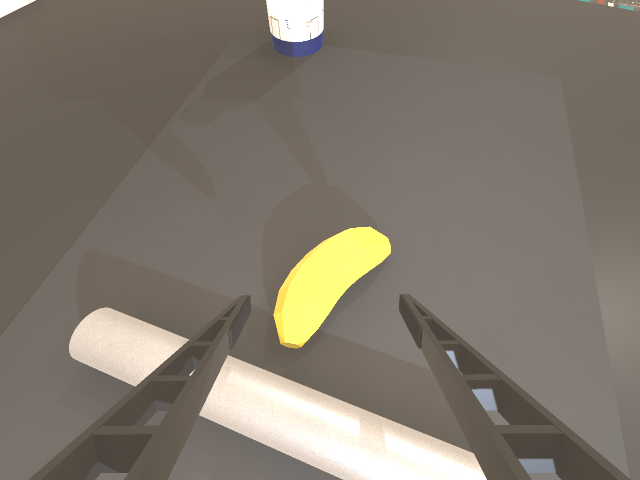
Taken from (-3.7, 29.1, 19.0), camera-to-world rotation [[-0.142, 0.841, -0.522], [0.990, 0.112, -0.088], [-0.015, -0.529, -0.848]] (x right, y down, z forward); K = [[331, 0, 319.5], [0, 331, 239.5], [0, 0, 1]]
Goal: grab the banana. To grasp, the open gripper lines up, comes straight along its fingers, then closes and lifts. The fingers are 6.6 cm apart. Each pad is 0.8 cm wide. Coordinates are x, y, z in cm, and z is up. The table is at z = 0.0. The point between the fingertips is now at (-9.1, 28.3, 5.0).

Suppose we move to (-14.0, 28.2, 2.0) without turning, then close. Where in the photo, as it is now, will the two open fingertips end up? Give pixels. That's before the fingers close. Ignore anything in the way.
(279, 245) and (389, 244)

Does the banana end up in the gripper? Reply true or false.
false

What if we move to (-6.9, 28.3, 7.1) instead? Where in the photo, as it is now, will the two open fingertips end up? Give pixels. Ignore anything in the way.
(224, 339) and (409, 338)

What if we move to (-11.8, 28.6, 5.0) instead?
(271, 252) and (406, 250)

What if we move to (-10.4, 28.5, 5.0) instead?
(262, 277) and (404, 276)
